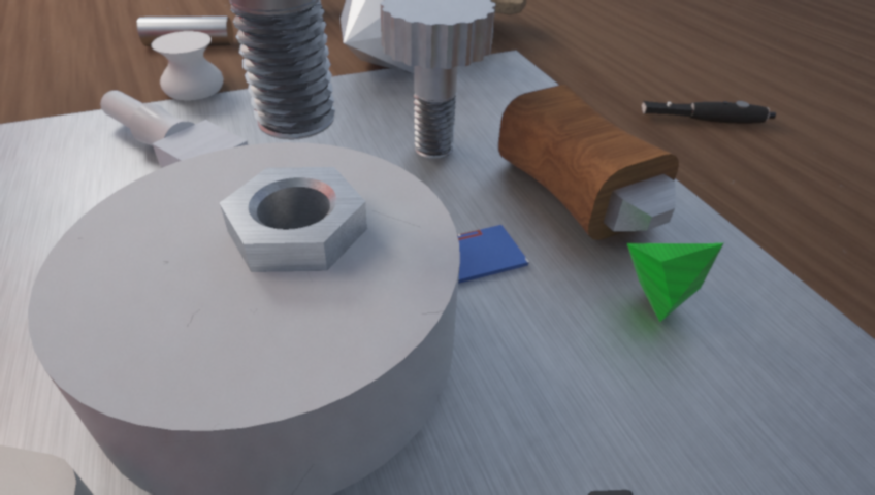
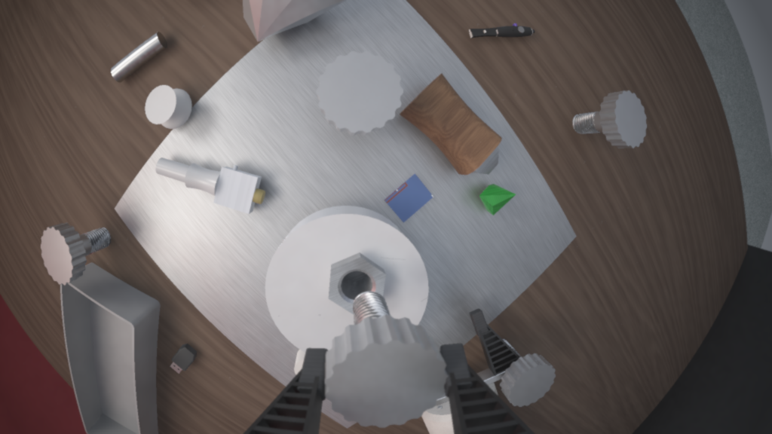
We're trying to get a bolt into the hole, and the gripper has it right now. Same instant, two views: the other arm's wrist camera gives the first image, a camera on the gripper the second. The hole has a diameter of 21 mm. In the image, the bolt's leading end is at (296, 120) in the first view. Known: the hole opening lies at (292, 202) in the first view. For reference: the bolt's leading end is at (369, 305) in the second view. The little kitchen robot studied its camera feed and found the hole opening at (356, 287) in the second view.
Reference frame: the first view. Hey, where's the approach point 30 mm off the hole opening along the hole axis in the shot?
(276, 106)
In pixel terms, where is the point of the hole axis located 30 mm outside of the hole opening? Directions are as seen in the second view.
(359, 307)
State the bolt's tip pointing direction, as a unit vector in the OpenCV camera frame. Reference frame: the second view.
[-0.15, -0.21, 0.97]
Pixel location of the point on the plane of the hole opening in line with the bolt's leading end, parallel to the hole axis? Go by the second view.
(365, 287)
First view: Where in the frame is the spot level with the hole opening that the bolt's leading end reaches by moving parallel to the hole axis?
(309, 207)
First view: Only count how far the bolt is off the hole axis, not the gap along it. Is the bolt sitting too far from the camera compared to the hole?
No
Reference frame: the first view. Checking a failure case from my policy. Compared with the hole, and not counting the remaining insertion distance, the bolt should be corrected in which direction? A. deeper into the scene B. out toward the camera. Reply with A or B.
A
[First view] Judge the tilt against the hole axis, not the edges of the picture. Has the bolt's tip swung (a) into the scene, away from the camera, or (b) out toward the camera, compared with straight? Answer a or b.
a
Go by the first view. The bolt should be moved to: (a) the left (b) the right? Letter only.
a
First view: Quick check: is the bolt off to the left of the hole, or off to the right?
It's off to the right.
